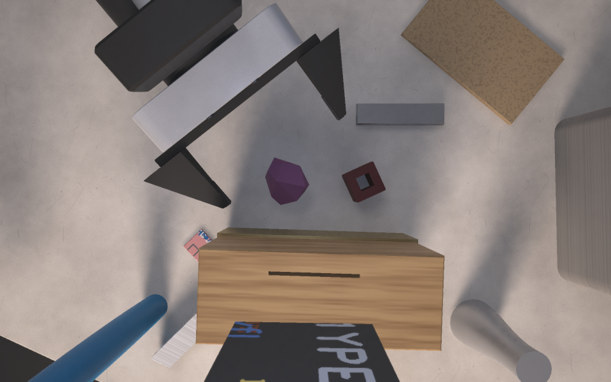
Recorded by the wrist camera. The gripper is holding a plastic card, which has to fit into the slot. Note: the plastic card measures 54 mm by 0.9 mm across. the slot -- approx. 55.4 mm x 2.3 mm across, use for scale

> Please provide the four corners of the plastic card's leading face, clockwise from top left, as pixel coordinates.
(238, 321), (368, 323), (368, 326), (238, 323)

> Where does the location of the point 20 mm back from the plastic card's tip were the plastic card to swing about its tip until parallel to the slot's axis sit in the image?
(304, 345)

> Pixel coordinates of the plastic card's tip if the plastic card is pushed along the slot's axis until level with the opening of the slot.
(302, 277)

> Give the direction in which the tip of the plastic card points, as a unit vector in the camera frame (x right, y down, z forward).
[0.00, -0.01, 1.00]

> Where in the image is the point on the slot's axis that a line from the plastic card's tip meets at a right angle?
(321, 320)

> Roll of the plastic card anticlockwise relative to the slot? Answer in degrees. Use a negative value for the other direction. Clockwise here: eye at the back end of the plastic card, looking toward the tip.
0.9

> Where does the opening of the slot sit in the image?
(314, 274)

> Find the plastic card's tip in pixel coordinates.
(303, 323)

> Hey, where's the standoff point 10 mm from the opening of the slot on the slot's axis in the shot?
(315, 278)

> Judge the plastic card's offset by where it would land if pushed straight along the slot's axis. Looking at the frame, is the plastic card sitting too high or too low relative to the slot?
Too low

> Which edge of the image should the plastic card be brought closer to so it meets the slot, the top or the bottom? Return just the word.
top
